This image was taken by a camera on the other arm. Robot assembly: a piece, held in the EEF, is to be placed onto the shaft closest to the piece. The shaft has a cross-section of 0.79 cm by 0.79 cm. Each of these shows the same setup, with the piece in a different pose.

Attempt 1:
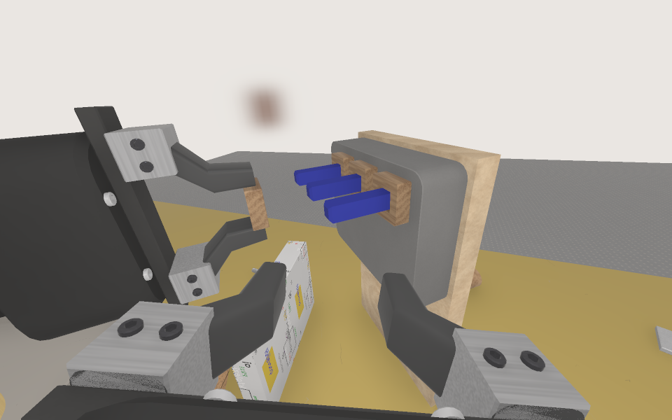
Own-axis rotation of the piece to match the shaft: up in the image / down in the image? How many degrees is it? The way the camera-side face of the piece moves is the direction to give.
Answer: 0 degrees
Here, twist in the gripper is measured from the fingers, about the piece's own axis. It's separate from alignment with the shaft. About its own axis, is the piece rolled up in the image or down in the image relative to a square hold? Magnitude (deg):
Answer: 0 degrees
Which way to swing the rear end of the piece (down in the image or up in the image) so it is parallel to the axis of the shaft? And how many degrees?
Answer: 0 degrees
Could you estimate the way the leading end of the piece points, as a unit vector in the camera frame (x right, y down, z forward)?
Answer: [0.92, -0.22, 0.32]

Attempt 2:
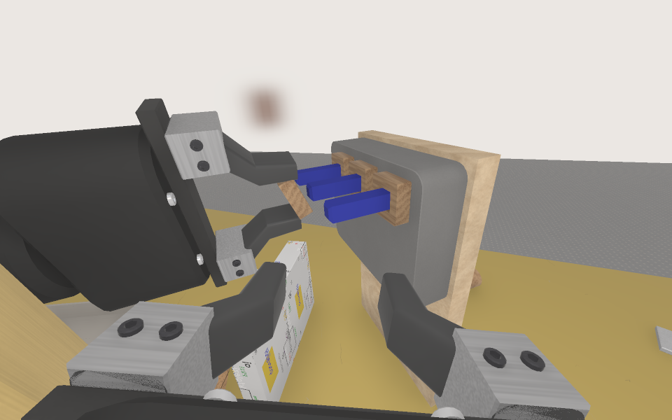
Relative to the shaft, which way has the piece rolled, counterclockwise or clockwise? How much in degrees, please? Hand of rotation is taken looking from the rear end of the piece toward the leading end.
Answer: Counterclockwise, 7 degrees
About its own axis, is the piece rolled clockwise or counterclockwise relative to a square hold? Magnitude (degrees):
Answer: Counterclockwise, 22 degrees
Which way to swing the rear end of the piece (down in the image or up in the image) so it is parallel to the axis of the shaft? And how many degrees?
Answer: Up, 20 degrees
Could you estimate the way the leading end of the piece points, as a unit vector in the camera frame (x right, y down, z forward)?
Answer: [0.84, -0.54, 0.12]

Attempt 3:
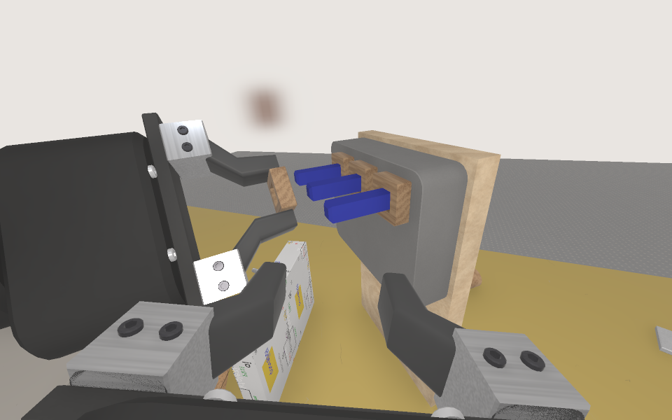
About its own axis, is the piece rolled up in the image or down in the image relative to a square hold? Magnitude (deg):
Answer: 0 degrees
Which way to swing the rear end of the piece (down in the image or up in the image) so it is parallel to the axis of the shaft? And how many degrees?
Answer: Up, 2 degrees
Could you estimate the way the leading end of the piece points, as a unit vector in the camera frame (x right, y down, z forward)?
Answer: [0.89, -0.25, 0.37]
